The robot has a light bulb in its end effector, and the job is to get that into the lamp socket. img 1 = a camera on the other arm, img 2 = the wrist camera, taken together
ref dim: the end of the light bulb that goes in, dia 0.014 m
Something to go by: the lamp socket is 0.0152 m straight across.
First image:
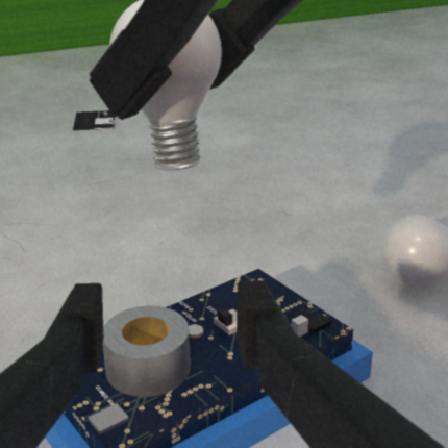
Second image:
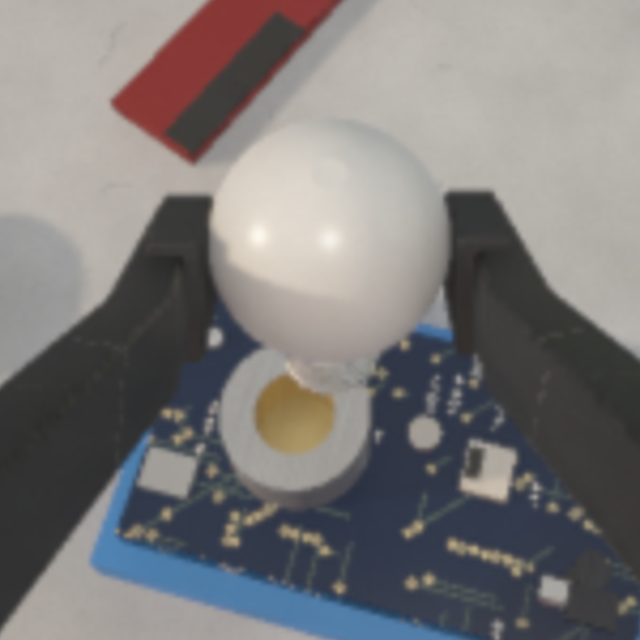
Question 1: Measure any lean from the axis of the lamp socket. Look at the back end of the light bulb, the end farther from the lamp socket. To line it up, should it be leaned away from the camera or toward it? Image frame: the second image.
Toward it

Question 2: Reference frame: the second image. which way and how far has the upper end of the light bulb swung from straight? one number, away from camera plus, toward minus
+6°

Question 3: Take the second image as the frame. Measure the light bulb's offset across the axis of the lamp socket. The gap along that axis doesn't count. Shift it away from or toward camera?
Away

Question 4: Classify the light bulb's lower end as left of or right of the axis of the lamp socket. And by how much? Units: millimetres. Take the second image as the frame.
8 mm right

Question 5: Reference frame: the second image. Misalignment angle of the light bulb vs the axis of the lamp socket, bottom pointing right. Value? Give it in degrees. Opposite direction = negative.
-4

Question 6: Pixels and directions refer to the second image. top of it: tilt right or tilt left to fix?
left
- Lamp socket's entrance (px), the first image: (145, 330)
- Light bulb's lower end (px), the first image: (177, 163)
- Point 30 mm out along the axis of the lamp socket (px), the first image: (139, 249)
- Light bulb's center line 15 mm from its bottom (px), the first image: (171, 112)
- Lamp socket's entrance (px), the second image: (294, 412)
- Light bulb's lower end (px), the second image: (331, 351)
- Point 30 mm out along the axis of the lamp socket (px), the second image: (281, 359)
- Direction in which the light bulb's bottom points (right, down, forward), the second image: [-0.03, 0.63, 0.78]
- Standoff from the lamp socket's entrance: 57 mm
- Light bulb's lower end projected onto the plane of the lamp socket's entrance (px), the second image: (346, 455)
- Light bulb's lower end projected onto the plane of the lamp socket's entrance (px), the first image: (183, 325)

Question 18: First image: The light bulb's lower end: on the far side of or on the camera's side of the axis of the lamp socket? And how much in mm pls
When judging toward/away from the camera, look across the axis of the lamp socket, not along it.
2 mm to the far side

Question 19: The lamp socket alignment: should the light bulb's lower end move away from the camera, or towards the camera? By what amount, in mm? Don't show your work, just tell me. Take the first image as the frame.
2 mm towards
